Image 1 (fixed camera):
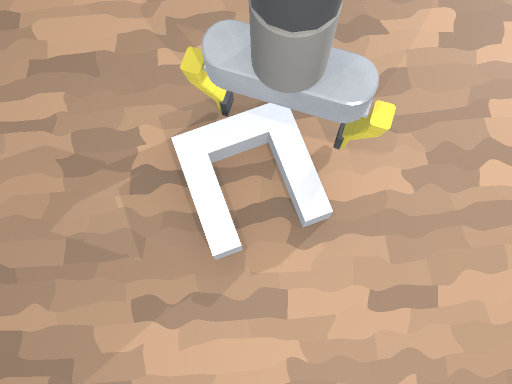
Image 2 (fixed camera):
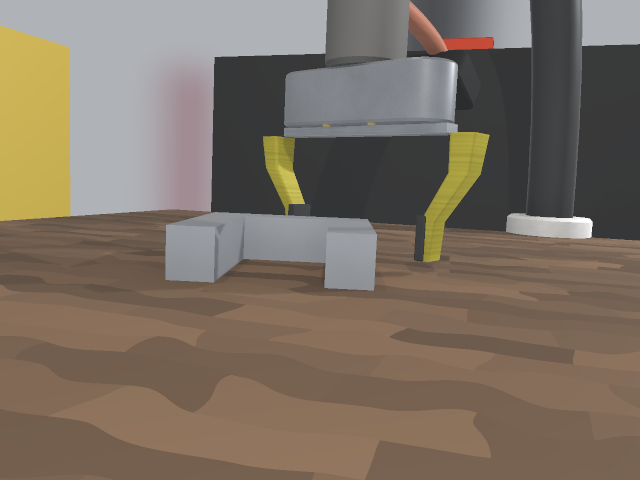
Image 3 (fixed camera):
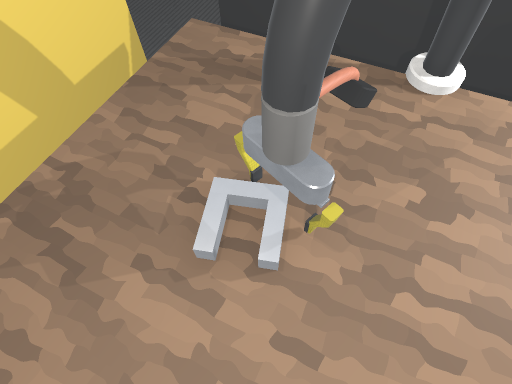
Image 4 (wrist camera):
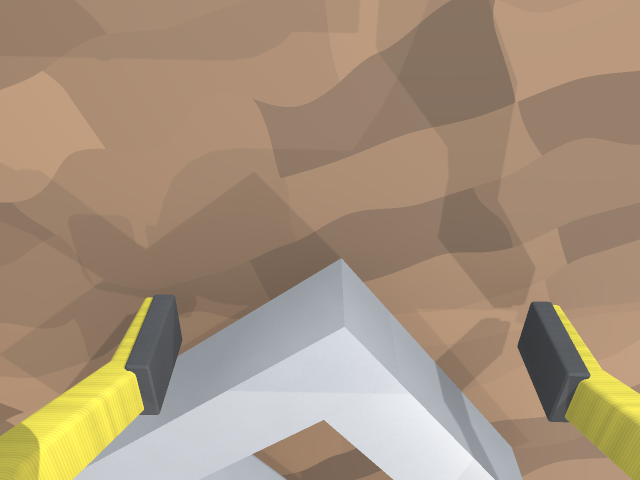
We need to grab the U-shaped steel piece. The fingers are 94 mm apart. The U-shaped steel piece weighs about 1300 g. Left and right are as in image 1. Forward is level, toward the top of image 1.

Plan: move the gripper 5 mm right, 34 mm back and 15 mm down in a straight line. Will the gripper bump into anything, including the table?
Yes.
